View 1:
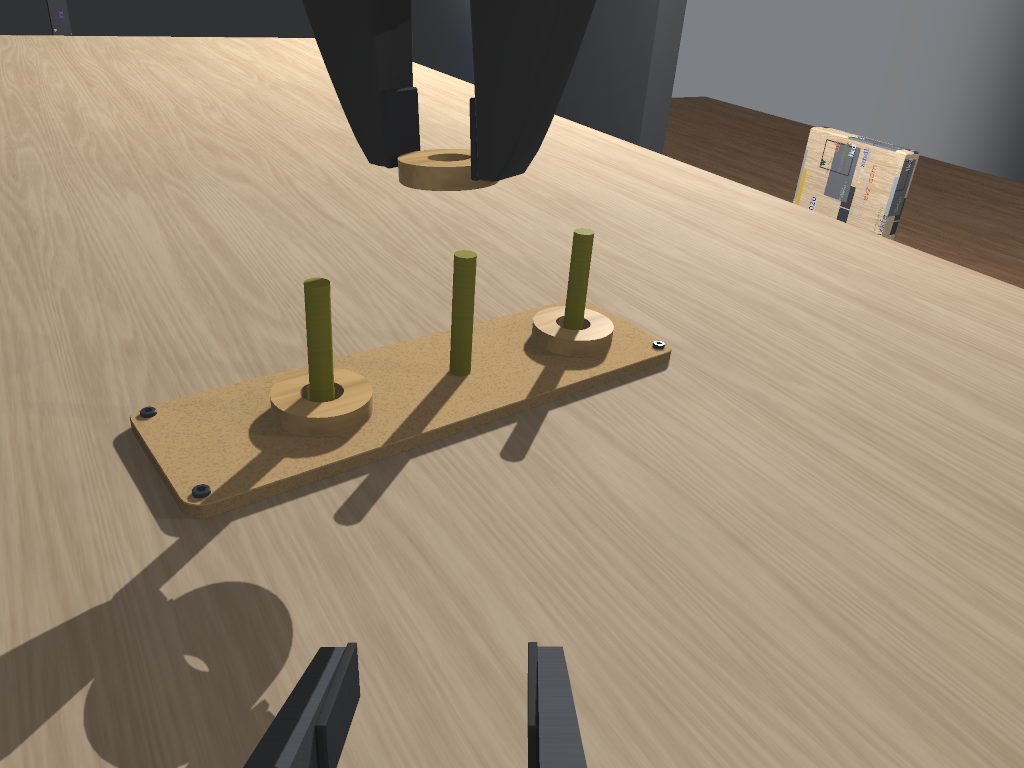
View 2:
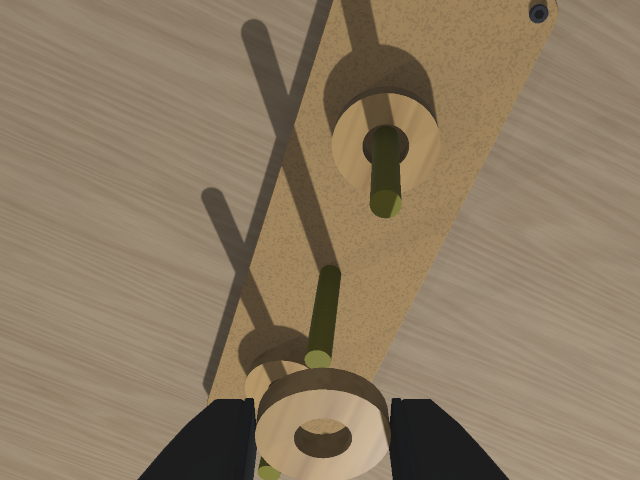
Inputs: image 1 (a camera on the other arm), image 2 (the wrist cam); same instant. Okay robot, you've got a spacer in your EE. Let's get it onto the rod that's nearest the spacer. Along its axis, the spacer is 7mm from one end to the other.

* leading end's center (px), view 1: (449, 180)
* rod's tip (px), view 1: (465, 254)
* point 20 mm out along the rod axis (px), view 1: (468, 194)
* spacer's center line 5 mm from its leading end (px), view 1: (449, 164)
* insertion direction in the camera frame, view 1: [-0.07, 0.88, 0.48]
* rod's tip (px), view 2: (317, 360)
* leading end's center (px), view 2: (322, 415)
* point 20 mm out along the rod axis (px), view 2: (310, 414)
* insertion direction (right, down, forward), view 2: [0.10, -0.51, 0.86]
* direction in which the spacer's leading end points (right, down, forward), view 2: [0.00, -0.52, 0.86]
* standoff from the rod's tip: 24 mm
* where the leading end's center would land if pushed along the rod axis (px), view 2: (331, 347)
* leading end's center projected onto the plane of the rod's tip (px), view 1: (447, 255)

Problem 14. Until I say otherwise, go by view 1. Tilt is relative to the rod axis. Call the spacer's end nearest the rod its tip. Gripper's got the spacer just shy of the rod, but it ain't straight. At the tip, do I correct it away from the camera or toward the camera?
Away

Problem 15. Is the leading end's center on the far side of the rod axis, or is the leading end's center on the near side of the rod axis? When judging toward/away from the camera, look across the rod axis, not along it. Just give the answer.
near side

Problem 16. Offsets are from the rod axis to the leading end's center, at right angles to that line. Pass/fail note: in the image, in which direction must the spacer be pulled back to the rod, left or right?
Right

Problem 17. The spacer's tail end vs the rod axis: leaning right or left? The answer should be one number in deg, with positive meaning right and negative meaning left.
-4

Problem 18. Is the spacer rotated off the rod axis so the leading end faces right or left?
right
